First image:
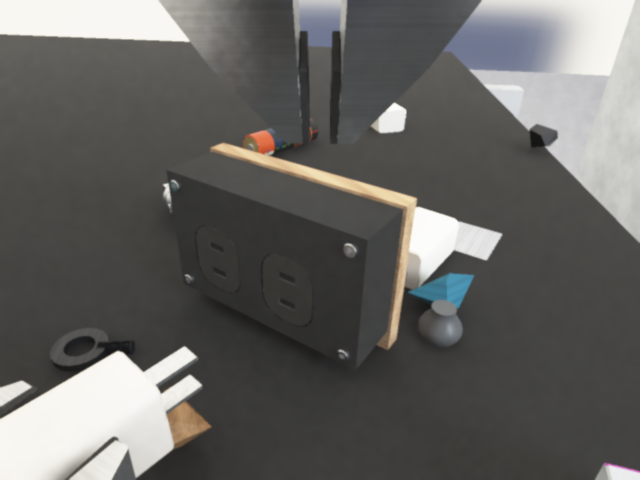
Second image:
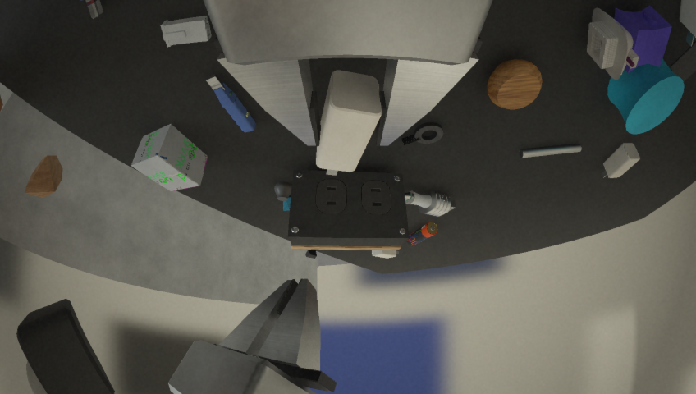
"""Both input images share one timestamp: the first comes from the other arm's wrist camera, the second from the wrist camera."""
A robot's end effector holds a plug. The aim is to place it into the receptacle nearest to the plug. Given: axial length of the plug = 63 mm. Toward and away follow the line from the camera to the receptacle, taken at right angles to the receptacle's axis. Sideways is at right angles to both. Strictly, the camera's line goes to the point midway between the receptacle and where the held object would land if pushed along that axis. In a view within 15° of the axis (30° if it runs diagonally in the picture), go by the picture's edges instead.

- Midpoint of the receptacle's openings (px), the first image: (286, 291)
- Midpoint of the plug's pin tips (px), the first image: (194, 367)
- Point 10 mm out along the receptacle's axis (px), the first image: (270, 304)
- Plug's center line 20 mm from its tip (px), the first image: (135, 407)
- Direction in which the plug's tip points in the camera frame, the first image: [0.67, -0.40, 0.63]
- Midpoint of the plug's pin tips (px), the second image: (331, 165)
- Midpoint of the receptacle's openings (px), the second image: (331, 195)
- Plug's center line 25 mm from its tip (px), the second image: (339, 141)
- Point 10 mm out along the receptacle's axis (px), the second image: (331, 190)
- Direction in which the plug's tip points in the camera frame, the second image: [-0.23, 0.43, 0.87]
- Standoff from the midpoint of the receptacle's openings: 49.2 mm
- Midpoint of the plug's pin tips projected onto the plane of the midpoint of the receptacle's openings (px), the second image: (329, 197)
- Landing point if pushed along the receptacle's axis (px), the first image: (289, 289)

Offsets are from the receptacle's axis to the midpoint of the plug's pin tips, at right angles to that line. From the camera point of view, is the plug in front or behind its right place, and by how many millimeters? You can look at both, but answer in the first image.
In front, 2.3 mm

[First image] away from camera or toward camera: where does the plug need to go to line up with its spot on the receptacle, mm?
away from camera, 2.3 mm

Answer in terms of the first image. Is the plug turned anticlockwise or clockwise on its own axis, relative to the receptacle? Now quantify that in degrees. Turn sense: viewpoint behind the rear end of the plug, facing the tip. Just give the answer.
1° clockwise

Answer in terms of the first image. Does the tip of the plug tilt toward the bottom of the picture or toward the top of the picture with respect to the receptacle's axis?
Down

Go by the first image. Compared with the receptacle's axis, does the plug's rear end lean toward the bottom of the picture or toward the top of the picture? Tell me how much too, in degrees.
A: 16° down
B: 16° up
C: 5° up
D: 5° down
C

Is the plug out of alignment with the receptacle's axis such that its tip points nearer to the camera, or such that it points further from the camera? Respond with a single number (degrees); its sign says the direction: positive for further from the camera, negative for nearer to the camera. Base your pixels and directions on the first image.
-6

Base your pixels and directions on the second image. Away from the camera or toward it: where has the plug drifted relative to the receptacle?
Toward it

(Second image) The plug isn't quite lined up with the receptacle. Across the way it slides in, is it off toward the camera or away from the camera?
toward
